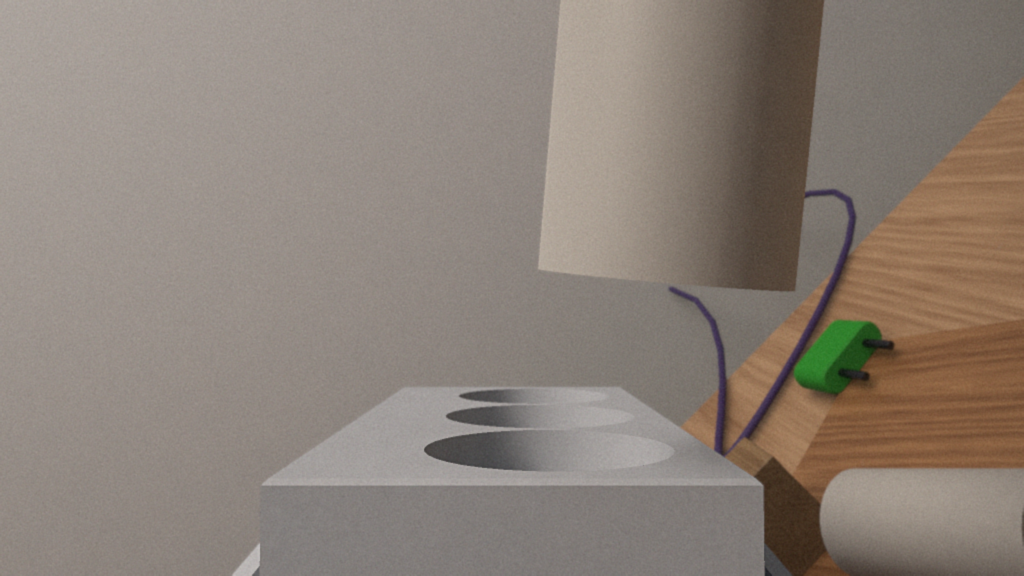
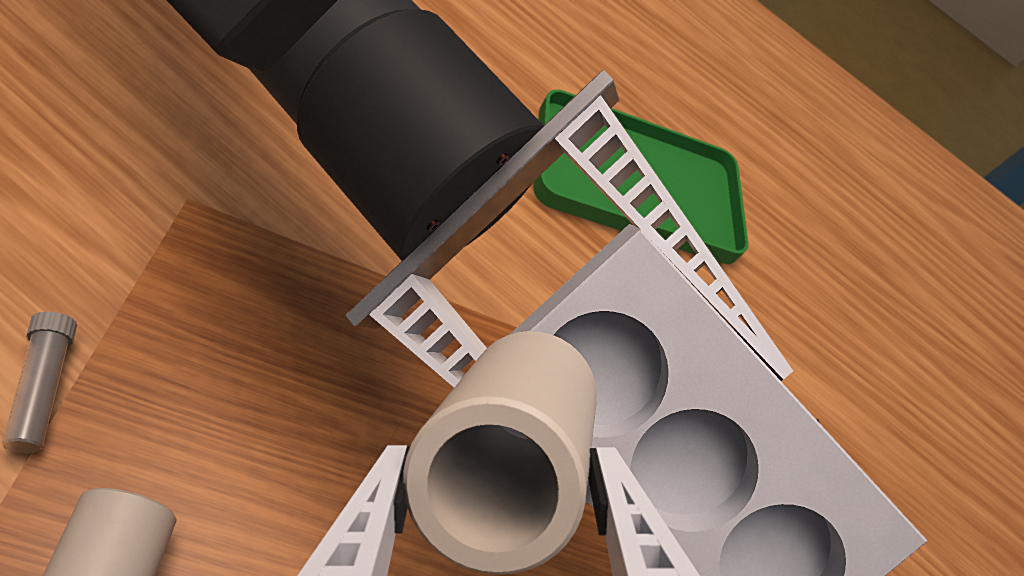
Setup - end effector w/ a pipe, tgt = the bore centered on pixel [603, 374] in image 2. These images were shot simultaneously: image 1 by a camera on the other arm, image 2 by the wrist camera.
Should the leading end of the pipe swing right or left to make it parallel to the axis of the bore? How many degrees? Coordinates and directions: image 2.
7 degrees left

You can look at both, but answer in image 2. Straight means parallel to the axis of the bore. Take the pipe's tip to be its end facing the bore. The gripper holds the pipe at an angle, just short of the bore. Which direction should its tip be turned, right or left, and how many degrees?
Left, 7 degrees
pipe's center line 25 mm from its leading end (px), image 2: (521, 420)
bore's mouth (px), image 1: (548, 447)
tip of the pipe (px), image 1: (663, 279)
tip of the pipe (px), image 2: (531, 394)
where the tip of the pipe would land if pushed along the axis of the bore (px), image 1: (664, 465)

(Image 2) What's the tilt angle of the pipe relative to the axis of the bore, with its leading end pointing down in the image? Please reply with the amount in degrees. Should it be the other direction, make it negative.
0
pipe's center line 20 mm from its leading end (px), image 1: (675, 143)
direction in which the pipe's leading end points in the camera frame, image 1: [-0.08, 1.00, 0.05]
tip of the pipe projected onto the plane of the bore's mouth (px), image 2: (531, 372)

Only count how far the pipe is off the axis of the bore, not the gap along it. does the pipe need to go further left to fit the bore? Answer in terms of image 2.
no

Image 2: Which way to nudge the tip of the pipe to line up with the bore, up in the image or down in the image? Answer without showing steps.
down

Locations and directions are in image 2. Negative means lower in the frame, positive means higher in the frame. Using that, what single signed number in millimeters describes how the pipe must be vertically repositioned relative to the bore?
-0.9 mm
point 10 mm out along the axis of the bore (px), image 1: (548, 387)

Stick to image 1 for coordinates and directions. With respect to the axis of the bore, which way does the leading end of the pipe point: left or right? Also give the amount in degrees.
5 degrees left
